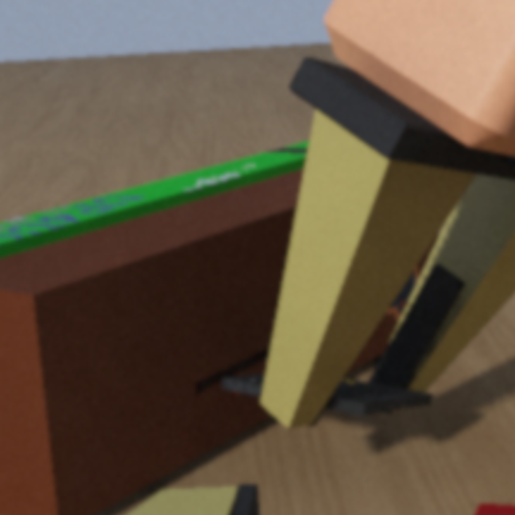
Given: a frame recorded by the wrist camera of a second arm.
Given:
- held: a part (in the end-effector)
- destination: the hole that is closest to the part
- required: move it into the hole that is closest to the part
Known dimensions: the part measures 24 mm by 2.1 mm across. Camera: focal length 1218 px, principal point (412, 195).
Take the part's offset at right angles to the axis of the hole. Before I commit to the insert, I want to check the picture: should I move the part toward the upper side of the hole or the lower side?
Move it toward the upper side in the picture.
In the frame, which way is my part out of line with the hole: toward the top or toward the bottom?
bottom
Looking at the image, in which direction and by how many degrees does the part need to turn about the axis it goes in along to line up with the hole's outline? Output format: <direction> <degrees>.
counterclockwise 15
